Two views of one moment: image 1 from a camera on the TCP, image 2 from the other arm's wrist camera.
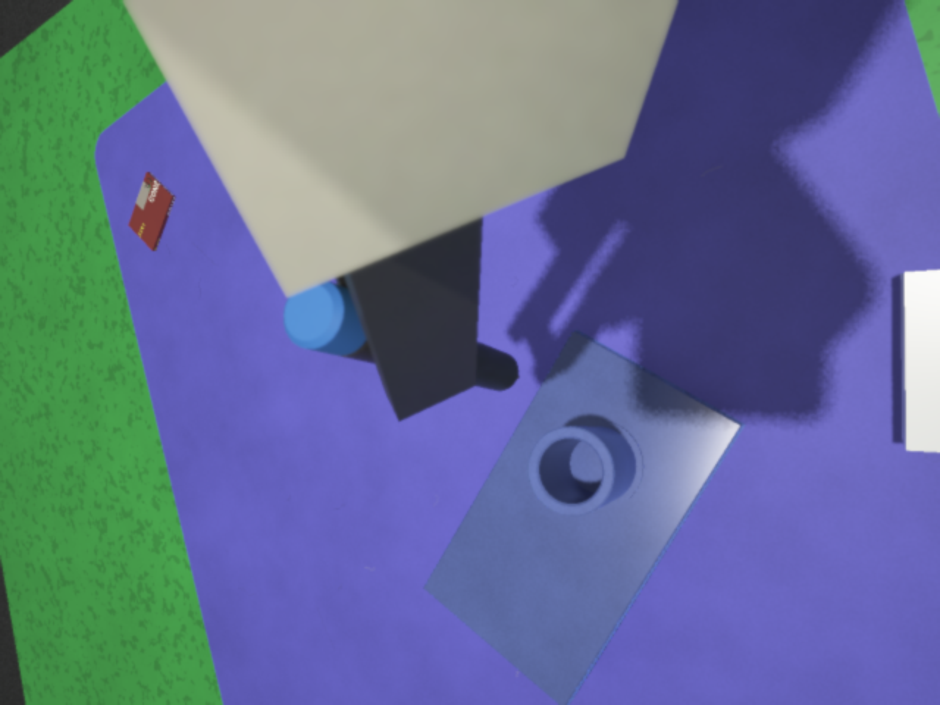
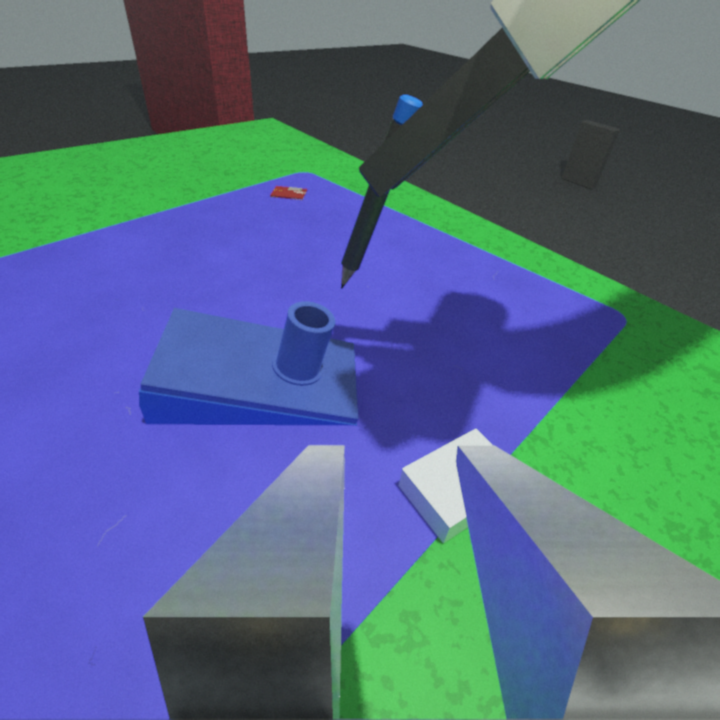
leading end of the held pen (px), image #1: (517,377)
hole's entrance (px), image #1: (569,471)
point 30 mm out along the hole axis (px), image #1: (534,479)
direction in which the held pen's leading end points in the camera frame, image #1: [0.37, 0.13, 0.92]
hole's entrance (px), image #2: (312,315)
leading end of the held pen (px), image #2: (341,288)
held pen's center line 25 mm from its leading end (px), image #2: (356,248)
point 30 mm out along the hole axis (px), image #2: (326,264)
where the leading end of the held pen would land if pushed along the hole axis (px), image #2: (339,293)
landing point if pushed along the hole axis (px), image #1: (522,377)

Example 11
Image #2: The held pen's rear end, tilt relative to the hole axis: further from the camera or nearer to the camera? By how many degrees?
0.8 deg nearer

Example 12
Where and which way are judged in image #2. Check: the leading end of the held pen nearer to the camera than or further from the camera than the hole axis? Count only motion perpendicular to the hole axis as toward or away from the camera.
further

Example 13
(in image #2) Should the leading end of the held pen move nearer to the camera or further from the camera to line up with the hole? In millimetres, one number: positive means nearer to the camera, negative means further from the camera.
26.6

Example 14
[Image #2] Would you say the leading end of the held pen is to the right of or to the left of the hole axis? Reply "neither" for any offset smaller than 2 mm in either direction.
right

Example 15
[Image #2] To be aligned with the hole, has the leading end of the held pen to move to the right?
no

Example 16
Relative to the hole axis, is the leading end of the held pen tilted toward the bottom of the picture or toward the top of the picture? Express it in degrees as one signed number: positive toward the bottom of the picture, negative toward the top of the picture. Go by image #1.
1.3

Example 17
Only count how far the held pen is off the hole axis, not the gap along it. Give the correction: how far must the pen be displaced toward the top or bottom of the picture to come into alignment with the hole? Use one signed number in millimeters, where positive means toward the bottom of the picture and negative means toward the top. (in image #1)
+25.1 mm

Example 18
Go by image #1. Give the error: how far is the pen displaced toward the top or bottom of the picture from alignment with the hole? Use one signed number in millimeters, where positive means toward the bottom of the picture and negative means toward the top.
-25.1 mm
